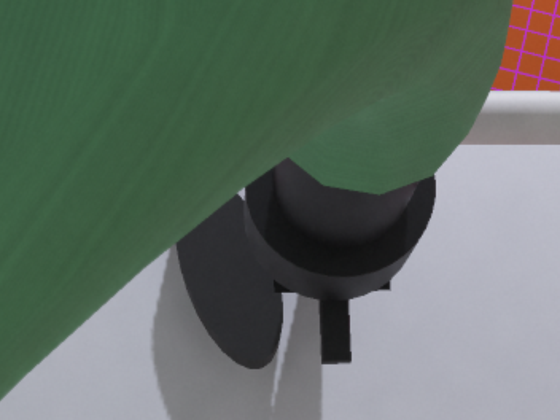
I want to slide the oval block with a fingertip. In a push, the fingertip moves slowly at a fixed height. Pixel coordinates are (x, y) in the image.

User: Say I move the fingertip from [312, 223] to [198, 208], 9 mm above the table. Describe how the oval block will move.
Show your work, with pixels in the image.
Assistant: In the image, it goes mostly left.
The center of mass is at [227, 270].
The push's line passes above the center of mass.
Pushing left, above the center of mass, turns it counterclockwise.
Answer: It slides, and turns counterclockwise by about 35° (seen from above).
